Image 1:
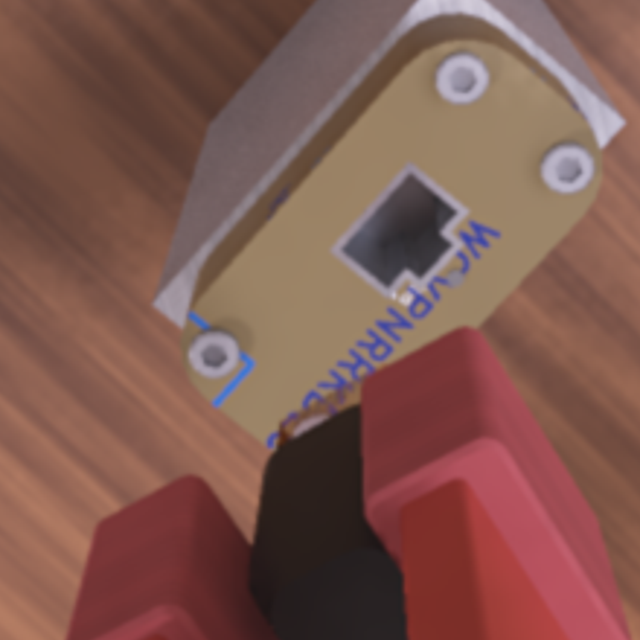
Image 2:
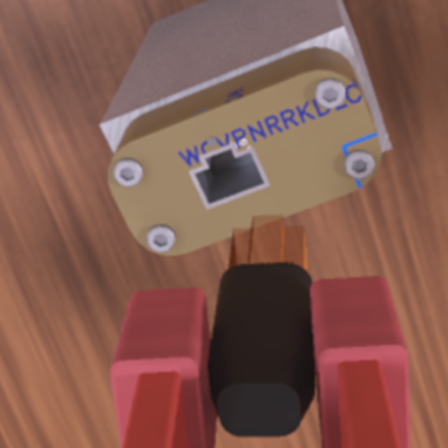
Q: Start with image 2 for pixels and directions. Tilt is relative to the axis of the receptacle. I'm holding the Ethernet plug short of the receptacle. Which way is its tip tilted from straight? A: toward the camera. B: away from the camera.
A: A
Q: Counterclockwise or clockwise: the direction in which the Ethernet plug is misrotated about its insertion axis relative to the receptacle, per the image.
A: clockwise
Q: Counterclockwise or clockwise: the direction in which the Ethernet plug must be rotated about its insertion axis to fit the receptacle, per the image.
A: counterclockwise
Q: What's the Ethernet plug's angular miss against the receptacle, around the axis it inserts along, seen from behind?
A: 18 degrees clockwise
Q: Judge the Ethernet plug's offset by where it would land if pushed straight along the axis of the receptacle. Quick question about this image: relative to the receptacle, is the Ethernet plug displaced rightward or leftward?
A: It's displaced rightward.
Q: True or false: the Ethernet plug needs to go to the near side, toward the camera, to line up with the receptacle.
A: False
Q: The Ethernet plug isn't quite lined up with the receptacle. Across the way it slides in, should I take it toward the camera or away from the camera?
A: away
